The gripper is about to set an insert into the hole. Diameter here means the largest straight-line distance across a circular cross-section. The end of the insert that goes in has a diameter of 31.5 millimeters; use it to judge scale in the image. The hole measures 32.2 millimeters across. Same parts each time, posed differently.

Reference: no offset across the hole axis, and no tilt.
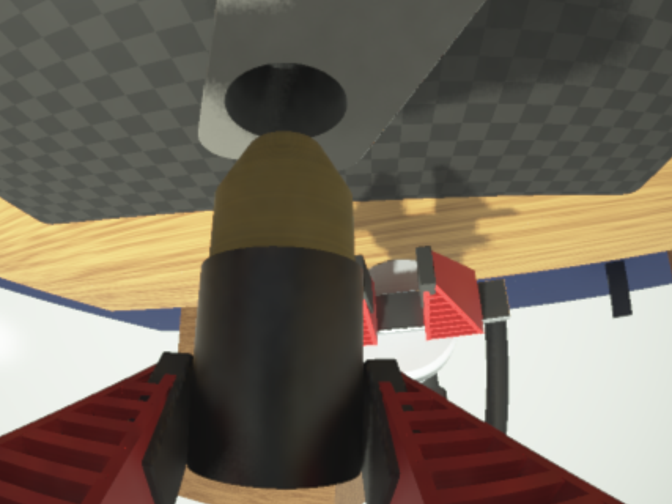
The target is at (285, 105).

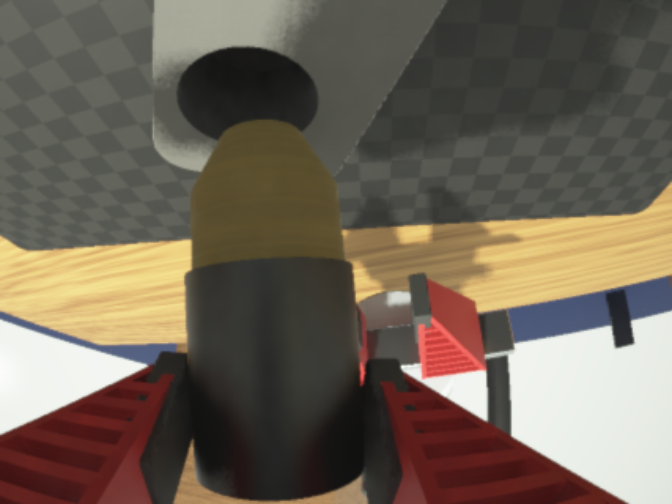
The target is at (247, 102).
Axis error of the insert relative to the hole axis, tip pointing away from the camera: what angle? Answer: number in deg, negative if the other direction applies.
-13
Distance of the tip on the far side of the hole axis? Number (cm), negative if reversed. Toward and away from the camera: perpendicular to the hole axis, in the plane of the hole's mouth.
0.5
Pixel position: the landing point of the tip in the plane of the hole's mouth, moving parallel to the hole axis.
(262, 118)
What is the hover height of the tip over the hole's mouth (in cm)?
0.7 cm

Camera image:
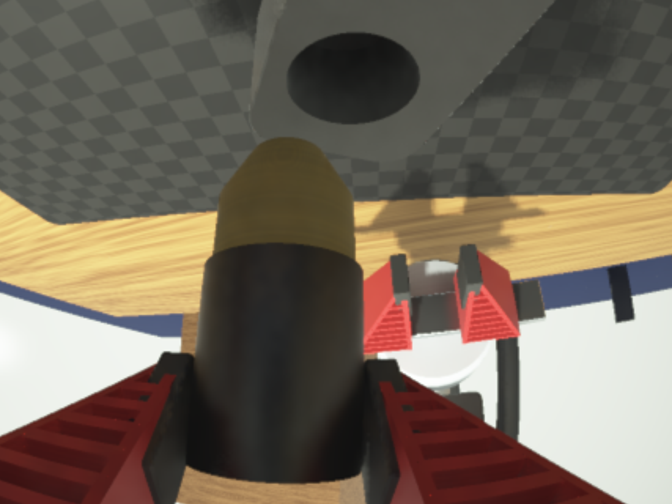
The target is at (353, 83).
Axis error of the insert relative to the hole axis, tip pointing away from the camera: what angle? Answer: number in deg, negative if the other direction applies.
2
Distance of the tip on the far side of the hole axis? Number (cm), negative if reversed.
1.3
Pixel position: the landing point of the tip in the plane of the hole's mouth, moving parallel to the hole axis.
(288, 119)
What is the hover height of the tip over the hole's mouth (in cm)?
1.3 cm
